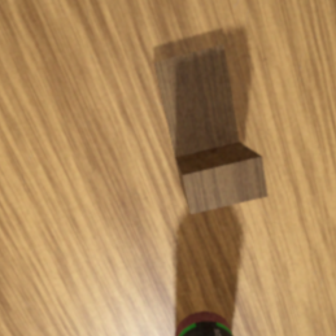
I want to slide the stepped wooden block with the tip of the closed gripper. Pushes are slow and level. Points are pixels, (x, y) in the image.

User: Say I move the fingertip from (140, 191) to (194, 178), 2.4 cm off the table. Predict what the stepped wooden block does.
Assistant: It slides, and turns counterclockwise by about 20° (seen from above).

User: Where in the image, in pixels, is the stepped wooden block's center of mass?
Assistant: (210, 153)

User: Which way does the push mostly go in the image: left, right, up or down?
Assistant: right
